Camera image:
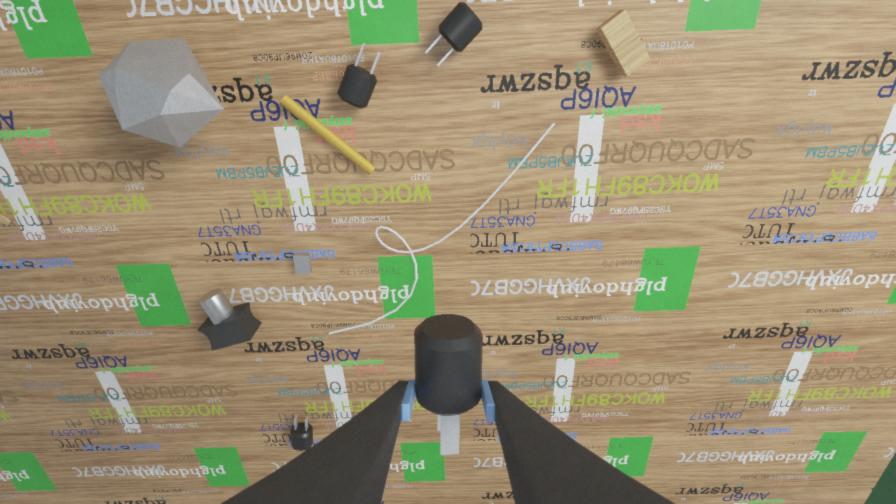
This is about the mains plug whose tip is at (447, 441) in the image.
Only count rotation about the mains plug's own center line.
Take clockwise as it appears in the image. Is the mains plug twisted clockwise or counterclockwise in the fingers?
counterclockwise

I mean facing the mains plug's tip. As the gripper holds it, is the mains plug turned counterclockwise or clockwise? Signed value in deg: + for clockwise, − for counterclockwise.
+6
